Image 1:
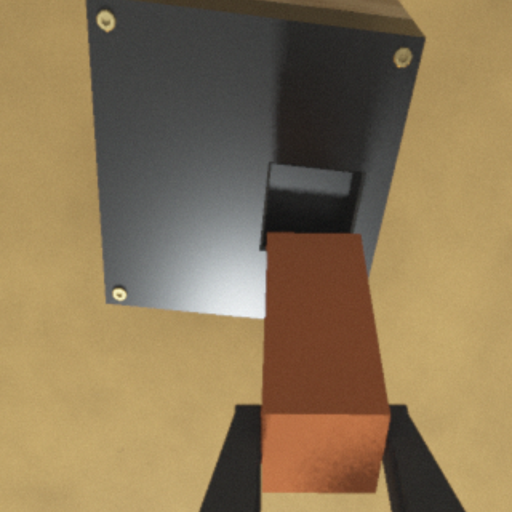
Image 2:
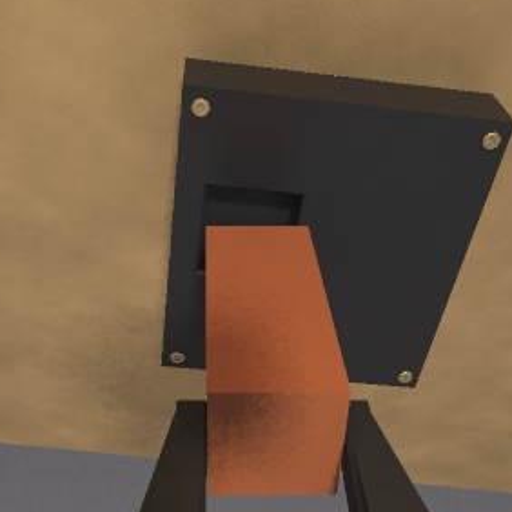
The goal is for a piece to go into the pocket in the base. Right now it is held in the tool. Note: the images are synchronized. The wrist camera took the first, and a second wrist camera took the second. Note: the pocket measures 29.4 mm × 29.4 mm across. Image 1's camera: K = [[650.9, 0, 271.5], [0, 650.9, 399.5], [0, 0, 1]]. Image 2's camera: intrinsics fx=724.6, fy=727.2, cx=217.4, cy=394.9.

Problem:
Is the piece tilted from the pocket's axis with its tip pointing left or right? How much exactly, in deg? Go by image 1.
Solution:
1° right

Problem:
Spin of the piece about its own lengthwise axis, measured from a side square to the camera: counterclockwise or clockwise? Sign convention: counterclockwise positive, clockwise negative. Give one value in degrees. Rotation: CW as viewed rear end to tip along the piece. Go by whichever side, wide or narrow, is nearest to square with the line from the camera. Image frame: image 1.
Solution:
-5

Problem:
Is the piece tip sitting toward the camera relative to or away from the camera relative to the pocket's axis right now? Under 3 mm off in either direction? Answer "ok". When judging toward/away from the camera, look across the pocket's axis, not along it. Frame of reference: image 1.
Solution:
away

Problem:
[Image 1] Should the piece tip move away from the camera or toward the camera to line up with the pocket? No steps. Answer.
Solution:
toward

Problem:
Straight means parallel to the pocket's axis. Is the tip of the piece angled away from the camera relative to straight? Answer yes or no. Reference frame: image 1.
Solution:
no

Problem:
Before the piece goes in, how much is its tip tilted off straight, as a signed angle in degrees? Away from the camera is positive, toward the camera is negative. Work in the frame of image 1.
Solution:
-3°

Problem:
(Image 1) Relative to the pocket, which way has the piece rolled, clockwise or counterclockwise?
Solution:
counterclockwise
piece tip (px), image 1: (312, 272)
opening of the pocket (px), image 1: (310, 213)
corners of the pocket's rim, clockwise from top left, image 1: (271, 165), (362, 175), (345, 256), (262, 248)
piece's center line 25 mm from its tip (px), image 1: (314, 323)
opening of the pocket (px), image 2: (249, 235)
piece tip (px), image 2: (255, 271)
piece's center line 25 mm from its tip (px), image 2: (261, 318)
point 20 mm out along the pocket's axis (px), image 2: (251, 269)
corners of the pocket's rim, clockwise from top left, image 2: (207, 187), (304, 197), (287, 280), (198, 271)
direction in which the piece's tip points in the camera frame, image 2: [-0.01, -0.61, 0.79]
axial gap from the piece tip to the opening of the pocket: 30 mm
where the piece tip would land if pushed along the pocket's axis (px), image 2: (251, 220)
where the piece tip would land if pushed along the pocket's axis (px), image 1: (307, 228)
